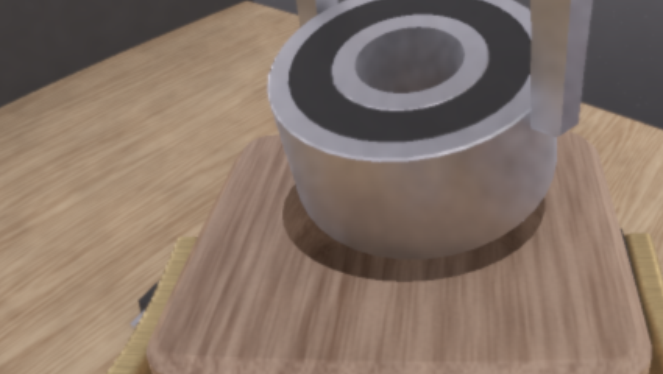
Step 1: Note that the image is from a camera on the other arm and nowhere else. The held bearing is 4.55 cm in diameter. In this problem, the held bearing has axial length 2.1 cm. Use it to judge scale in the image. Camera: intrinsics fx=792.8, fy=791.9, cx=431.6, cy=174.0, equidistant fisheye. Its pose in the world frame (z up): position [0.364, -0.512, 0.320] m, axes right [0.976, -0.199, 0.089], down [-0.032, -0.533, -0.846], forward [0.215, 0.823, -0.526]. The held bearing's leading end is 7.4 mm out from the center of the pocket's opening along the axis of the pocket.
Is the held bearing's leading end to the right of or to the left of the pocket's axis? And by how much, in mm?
Right, 2 mm
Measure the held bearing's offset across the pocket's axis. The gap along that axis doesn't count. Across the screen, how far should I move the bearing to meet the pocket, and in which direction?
2 mm to the left
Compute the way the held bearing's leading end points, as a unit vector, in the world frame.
[0.23, 0.18, -0.95]
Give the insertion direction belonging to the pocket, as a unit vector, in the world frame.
[0.12, -0.05, -0.99]
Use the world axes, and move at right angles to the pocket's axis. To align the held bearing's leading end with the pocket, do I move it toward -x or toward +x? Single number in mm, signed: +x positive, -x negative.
-3
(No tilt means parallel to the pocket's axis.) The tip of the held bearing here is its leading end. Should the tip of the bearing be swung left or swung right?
It should be swung left.
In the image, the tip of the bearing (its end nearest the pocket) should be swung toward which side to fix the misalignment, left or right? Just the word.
left
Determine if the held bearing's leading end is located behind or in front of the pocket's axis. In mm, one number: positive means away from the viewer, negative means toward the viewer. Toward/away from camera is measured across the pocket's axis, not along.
2
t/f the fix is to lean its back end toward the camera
false
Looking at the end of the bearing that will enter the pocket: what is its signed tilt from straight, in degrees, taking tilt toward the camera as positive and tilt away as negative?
-14°
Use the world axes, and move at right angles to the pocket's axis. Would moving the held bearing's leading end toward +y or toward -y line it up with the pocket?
-y
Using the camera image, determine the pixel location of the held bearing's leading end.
(425, 157)
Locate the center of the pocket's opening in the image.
(413, 200)
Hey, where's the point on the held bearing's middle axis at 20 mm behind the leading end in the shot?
(410, 65)
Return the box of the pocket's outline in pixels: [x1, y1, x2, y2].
[282, 138, 545, 281]
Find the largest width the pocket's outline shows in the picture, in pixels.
262 px
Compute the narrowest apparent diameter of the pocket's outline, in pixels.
142 px
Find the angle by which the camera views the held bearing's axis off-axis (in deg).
47°
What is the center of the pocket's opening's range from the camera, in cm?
14.0 cm
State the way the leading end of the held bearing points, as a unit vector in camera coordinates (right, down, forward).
[0.11, 0.70, 0.70]
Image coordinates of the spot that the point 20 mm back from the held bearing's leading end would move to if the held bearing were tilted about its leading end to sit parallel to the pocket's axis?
(420, 49)
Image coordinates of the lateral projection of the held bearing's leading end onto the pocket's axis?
(411, 163)
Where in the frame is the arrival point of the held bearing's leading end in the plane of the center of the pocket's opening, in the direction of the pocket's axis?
(426, 193)
